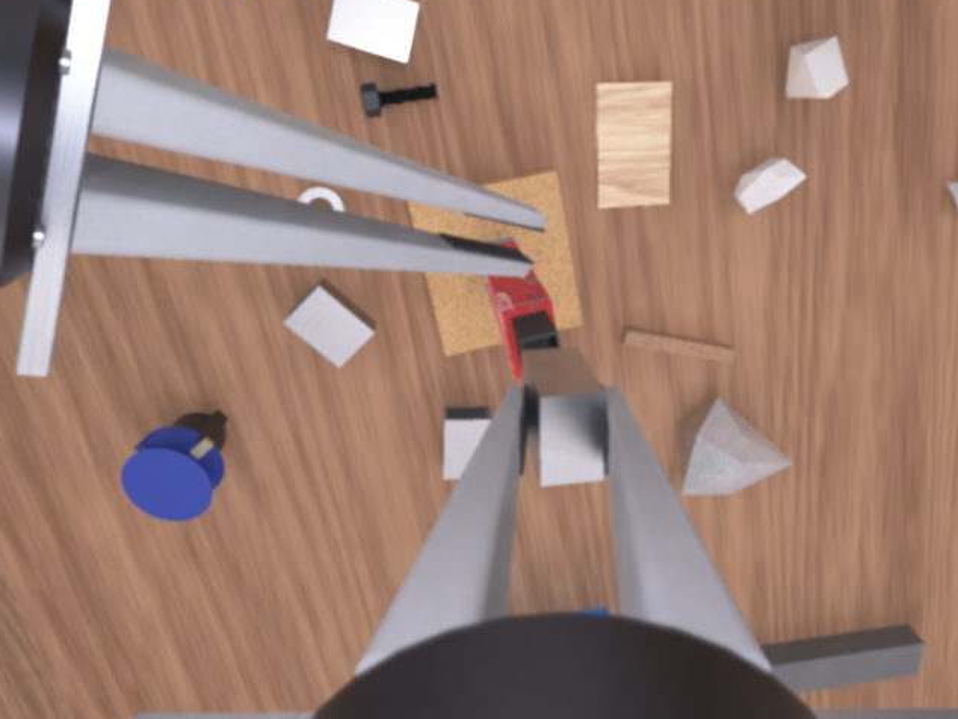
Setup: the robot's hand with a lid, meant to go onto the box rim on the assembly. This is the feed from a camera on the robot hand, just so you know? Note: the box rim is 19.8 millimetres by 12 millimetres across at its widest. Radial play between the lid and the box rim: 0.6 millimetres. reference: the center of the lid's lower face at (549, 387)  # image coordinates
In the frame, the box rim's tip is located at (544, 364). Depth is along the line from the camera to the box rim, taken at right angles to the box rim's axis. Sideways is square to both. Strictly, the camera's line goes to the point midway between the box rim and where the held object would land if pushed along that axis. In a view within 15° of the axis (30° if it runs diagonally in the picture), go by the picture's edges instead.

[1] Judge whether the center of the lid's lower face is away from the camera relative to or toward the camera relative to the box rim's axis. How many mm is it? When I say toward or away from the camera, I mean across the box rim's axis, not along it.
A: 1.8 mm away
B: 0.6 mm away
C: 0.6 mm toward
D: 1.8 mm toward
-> D
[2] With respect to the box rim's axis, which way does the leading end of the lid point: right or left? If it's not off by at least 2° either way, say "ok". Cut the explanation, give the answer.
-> ok
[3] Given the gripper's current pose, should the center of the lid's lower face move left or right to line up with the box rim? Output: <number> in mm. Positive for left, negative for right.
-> -1.3
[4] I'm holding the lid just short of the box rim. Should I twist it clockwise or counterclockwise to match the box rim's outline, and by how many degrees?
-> Counterclockwise, 10 degrees.
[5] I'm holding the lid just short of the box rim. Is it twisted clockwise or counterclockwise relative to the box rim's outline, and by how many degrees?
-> Clockwise, 10 degrees.
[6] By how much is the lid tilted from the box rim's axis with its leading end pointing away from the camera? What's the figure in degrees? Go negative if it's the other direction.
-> 0
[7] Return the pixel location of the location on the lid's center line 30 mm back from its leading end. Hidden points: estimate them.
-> (570, 435)
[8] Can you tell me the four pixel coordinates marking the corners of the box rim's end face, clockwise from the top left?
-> (519, 339), (557, 330), (568, 388), (531, 397)
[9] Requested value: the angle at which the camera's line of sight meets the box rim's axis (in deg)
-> 23°
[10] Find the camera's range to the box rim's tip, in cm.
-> 22.8 cm
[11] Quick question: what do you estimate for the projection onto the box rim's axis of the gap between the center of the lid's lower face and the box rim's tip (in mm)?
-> 20.6 mm
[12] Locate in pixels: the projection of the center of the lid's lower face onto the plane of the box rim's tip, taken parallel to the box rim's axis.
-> (538, 361)
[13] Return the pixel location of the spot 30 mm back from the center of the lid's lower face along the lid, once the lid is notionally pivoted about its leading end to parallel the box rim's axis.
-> (570, 435)
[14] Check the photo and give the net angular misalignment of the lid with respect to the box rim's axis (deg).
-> 0°
